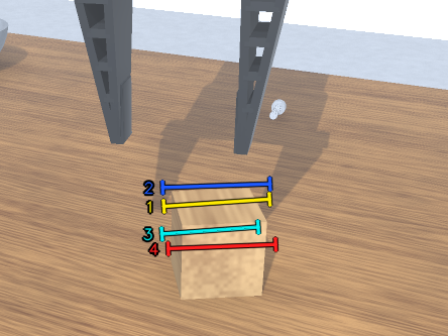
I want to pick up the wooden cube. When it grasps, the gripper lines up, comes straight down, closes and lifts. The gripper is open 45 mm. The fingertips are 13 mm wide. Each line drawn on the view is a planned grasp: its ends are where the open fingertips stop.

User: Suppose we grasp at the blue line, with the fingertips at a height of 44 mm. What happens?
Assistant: The fingers miss it, and close on air.
